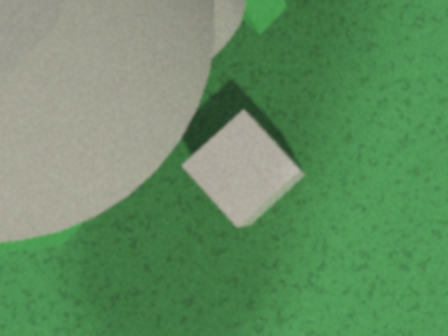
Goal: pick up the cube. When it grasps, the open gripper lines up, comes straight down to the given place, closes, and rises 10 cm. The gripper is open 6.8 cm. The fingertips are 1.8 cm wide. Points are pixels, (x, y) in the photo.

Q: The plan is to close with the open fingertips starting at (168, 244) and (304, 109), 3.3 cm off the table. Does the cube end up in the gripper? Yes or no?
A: No
